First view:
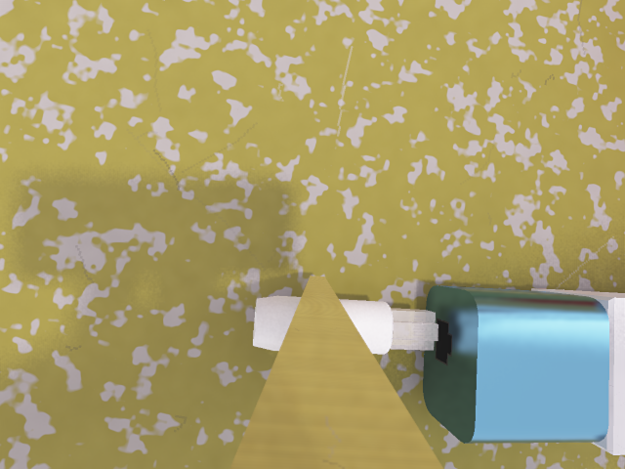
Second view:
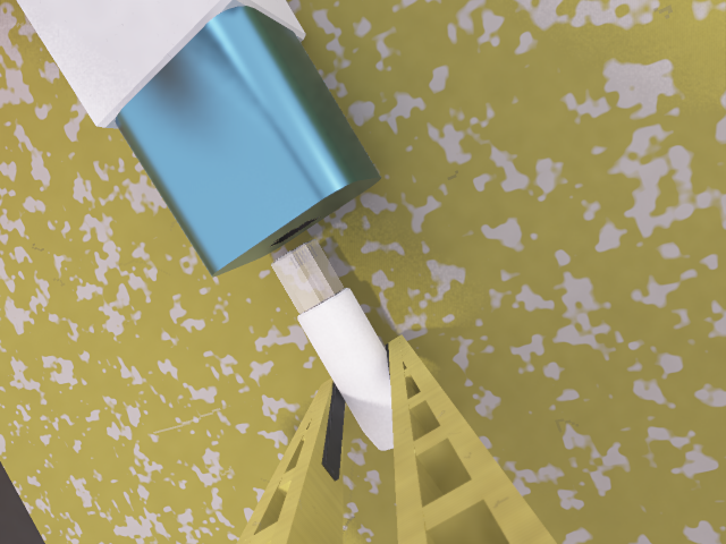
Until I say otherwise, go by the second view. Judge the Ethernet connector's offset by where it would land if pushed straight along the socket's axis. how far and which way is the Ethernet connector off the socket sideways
2.8 mm left
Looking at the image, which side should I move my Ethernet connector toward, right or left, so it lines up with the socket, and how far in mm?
Right, 2.8 mm
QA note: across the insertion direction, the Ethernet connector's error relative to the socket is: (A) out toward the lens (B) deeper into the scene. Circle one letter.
B
